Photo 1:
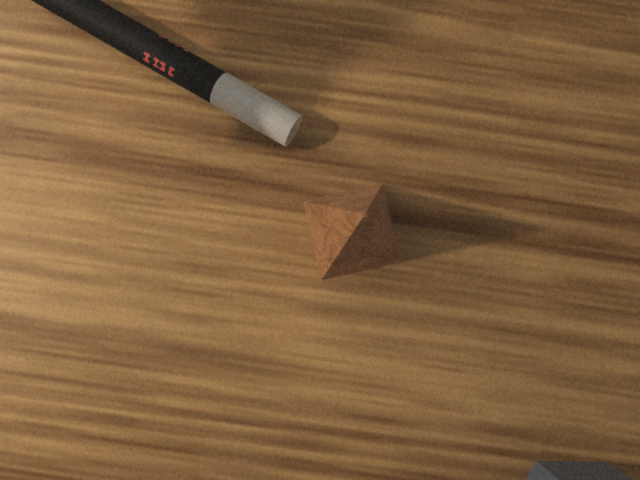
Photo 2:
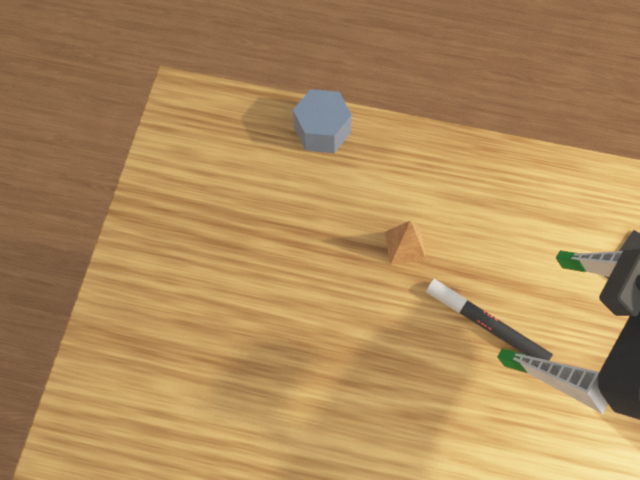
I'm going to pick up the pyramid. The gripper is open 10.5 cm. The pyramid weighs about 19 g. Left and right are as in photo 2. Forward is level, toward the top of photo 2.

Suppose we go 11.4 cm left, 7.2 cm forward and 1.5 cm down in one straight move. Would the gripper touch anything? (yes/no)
no
